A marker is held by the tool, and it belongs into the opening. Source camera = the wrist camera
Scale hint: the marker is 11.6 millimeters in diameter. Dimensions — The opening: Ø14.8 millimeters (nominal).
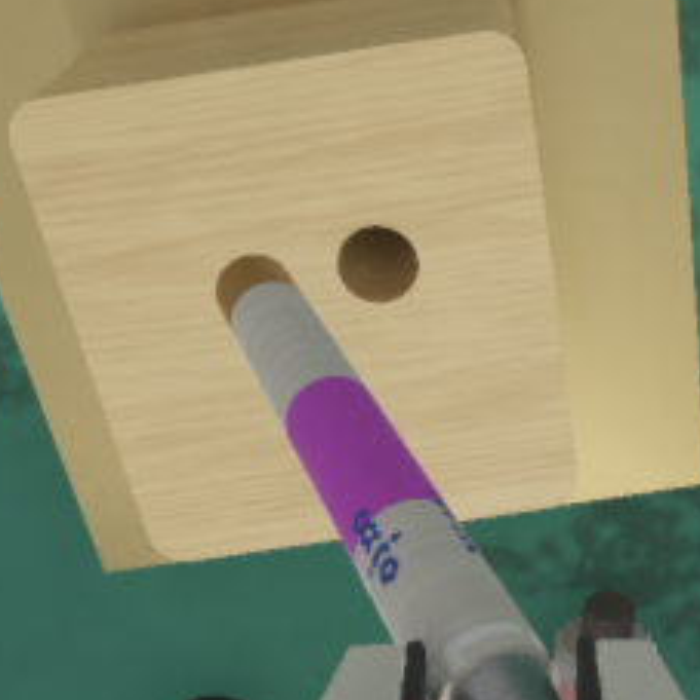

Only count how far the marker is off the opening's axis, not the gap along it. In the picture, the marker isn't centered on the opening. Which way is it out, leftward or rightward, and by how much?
Leftward, 19.2 mm

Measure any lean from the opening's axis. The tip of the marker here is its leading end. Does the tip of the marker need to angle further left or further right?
Further right

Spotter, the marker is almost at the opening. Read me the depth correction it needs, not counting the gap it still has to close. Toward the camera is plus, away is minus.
-5.2 mm

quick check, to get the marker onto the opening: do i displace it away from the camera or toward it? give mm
away from the camera, 5.2 mm

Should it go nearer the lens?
No
